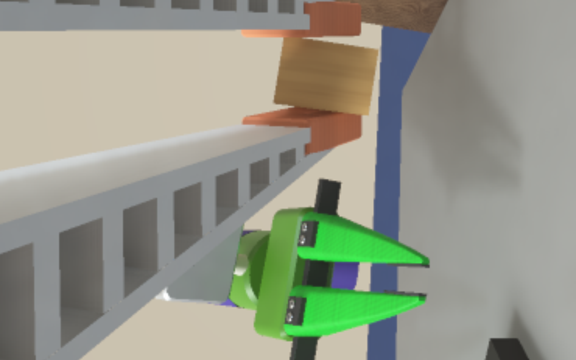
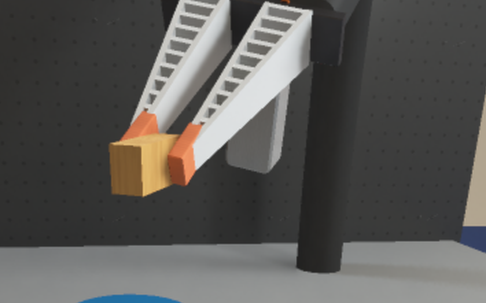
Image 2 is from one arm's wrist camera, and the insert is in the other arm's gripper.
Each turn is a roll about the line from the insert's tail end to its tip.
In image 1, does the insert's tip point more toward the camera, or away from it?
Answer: away
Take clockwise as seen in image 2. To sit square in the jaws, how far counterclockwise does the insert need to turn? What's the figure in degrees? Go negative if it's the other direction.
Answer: -9
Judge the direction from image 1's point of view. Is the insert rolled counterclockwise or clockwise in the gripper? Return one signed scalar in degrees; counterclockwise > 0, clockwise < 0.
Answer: -9
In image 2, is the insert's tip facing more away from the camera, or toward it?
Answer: toward
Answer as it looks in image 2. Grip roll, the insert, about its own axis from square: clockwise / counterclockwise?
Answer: counterclockwise
